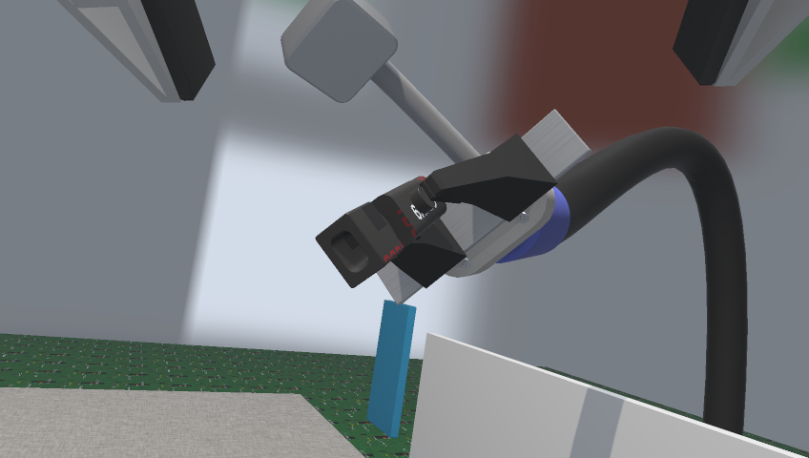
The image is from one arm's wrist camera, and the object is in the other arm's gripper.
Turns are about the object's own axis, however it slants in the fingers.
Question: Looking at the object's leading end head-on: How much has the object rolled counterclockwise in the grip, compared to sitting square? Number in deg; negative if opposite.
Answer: -5
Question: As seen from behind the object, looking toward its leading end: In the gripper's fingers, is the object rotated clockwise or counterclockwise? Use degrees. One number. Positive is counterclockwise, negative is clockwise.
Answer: 5
